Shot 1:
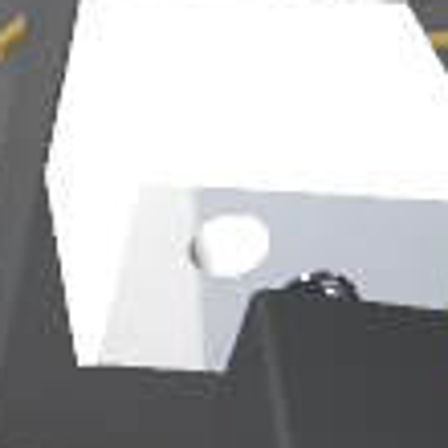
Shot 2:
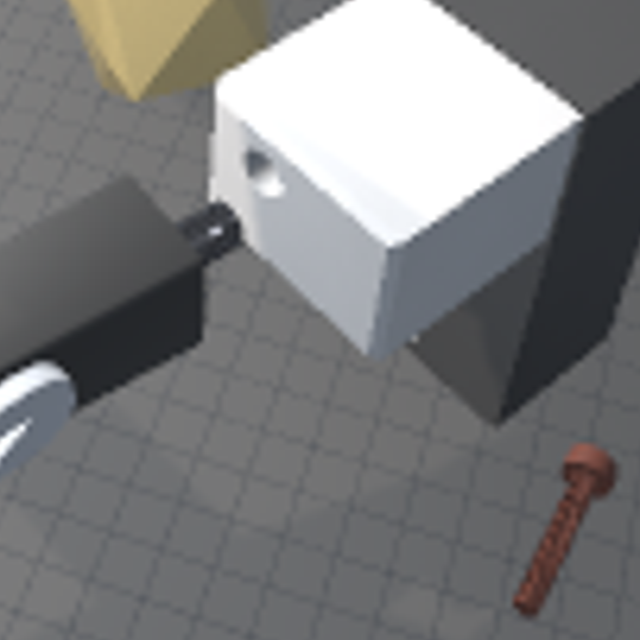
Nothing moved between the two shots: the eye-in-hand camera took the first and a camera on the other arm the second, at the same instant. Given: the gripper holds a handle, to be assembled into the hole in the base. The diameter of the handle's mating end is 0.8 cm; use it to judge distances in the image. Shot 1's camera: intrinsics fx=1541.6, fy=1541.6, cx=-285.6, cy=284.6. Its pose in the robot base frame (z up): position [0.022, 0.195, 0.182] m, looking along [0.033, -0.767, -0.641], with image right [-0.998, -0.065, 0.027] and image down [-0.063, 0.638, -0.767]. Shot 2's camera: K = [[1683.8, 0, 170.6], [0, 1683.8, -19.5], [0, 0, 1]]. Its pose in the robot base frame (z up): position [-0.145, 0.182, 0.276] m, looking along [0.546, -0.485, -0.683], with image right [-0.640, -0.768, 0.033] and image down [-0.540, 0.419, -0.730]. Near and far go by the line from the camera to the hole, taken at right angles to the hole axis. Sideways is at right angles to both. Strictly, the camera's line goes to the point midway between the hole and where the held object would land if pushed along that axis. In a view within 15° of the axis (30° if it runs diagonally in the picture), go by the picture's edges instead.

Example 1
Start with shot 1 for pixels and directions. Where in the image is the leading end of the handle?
(317, 298)

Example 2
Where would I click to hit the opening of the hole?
(229, 245)

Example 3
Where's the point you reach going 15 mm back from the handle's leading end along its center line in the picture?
(337, 401)

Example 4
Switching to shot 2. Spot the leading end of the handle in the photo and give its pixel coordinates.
(230, 223)

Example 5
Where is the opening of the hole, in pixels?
(262, 173)

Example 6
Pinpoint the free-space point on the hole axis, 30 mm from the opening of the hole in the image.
(109, 271)

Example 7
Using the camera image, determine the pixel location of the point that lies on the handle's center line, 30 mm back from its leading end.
(56, 318)

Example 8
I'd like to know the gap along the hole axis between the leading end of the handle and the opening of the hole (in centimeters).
1.2 cm

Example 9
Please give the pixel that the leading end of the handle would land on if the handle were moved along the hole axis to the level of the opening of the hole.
(290, 184)

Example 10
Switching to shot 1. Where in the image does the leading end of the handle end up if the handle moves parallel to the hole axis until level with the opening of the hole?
(291, 227)

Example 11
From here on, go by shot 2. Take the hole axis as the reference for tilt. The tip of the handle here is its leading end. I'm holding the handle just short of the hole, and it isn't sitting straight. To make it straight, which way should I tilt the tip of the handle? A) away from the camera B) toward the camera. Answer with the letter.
A

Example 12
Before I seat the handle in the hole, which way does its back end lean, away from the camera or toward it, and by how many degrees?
Away from the camera, by 4 degrees.

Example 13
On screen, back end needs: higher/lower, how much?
Lower, 4°

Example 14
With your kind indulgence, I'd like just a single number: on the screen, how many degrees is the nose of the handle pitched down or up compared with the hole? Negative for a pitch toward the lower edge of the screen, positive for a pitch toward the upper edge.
-4°

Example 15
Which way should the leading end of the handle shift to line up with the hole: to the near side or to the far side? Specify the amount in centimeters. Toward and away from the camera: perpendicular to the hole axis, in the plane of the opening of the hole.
far side, 0.6 cm

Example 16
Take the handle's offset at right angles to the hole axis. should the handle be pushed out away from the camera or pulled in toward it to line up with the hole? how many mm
pushed out away from the camera, 6 mm
